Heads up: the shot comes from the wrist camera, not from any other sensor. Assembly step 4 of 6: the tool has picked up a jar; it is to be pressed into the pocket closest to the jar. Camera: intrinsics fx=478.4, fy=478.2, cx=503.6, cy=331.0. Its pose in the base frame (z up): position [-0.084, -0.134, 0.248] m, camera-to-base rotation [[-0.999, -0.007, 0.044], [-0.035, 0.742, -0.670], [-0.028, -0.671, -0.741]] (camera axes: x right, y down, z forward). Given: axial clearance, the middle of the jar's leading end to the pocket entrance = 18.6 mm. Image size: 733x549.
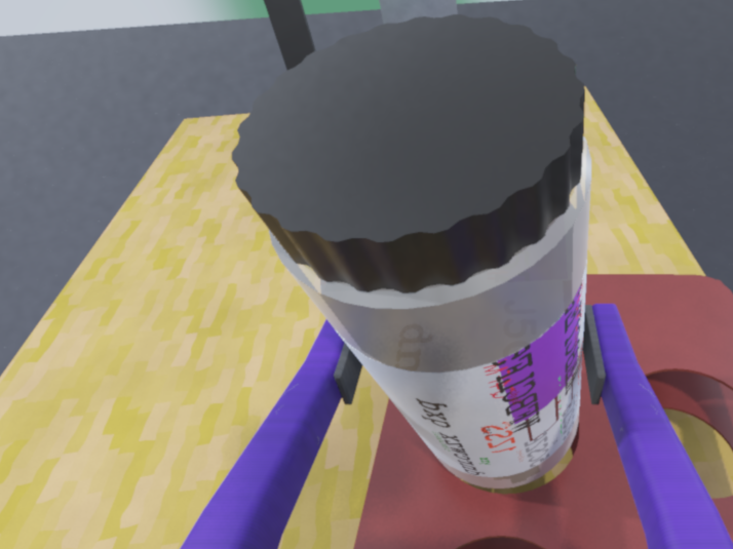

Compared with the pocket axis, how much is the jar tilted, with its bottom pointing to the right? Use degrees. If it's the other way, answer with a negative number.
5.4
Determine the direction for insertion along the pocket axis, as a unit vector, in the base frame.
[0.00, 0.00, -1.00]
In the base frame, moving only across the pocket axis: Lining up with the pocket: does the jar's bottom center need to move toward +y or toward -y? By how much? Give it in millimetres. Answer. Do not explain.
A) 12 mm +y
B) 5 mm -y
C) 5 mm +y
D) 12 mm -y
B
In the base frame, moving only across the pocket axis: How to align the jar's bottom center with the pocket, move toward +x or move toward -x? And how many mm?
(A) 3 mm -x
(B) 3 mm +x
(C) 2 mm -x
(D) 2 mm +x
C
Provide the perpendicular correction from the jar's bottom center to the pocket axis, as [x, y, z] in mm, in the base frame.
[-1.6, -5.4, 0.0]
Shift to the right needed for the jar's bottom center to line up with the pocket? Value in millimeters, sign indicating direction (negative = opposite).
2
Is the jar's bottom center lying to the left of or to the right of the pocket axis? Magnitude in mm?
2 mm left
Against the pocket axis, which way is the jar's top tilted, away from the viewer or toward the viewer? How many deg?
10.6° toward
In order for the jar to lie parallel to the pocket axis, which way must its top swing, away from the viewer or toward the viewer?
away
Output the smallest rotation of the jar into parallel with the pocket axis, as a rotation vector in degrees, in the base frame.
[11, -5, 0]
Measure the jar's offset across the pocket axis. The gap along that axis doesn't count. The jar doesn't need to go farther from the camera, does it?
Yes, it does.
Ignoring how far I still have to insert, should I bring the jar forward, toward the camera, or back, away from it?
I should bring it back.
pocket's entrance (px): (506, 423)
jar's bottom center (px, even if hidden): (501, 411)
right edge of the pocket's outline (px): (578, 420)
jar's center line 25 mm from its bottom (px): (493, 386)
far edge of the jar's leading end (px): (497, 349)
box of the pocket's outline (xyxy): [434, 367, 579, 493]
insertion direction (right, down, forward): [0.03, 0.67, 0.74]
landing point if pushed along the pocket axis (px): (502, 434)
